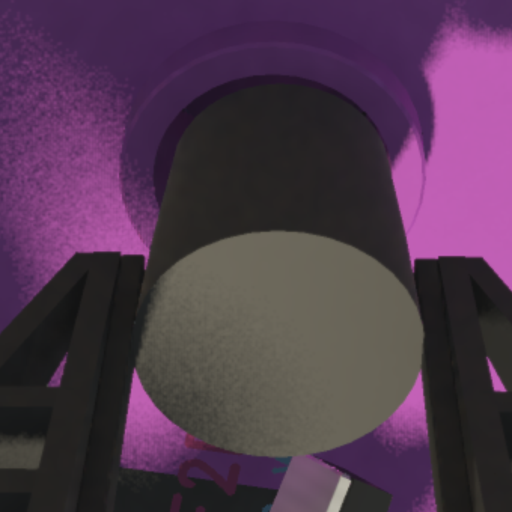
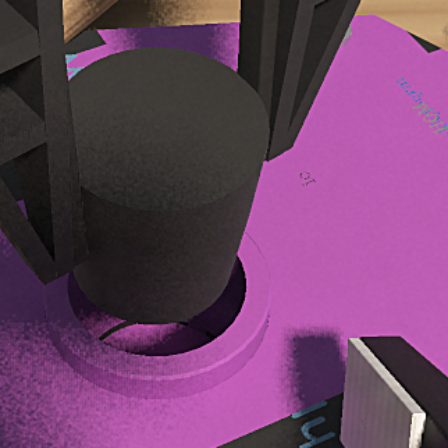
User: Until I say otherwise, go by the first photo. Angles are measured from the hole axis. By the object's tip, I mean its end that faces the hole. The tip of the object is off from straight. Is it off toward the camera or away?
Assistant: toward
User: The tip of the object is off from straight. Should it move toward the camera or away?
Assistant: away
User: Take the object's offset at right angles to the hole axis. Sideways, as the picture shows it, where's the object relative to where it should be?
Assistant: Too far right
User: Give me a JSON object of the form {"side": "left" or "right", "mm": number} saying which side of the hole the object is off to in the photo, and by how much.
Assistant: {"side": "right", "mm": 0.8}
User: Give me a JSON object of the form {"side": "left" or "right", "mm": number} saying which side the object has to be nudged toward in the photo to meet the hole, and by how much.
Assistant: {"side": "left", "mm": 0.8}
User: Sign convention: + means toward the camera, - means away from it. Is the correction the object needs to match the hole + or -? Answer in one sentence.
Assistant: The correction is -.
